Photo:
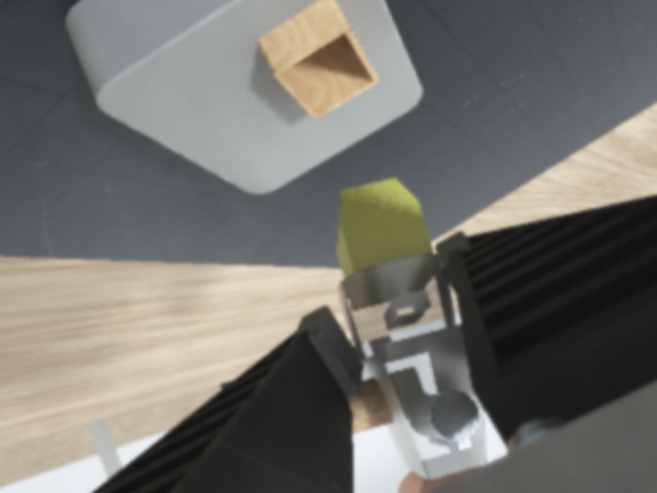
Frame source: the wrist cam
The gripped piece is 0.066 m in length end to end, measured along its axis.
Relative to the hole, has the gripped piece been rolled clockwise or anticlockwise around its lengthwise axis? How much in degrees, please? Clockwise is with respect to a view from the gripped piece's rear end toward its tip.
clockwise, 20 degrees
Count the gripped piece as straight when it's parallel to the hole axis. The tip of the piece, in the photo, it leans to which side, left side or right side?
right
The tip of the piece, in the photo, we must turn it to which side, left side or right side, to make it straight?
left
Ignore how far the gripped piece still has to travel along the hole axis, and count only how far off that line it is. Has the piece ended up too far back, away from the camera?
No
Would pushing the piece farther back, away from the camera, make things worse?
No
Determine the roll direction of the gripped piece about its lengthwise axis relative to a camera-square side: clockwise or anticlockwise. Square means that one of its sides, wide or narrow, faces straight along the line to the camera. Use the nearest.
clockwise
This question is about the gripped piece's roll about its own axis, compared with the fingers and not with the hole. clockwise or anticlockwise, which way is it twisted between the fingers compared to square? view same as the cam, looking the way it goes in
clockwise
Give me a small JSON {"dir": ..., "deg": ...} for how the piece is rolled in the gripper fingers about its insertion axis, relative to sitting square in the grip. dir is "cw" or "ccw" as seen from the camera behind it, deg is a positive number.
{"dir": "cw", "deg": 20}
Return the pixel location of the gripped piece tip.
(365, 198)
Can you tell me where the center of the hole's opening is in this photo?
(330, 77)
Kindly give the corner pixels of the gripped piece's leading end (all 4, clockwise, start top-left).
(341, 190), (395, 178), (386, 205), (339, 216)
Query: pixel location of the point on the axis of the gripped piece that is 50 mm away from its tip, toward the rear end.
(434, 442)
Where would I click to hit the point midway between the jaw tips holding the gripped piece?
(398, 306)
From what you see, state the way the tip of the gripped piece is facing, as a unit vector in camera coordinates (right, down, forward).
[-0.26, -0.94, 0.21]
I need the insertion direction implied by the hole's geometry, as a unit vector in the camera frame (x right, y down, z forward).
[-0.44, -0.87, 0.23]
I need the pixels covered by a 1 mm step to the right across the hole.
4.5
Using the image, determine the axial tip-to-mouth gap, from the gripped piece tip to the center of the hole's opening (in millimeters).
30.6 mm
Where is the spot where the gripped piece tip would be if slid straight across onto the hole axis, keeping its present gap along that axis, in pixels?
(391, 192)
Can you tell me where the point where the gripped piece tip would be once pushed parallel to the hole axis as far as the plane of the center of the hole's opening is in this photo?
(304, 79)
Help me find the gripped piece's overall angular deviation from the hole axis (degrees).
11 degrees
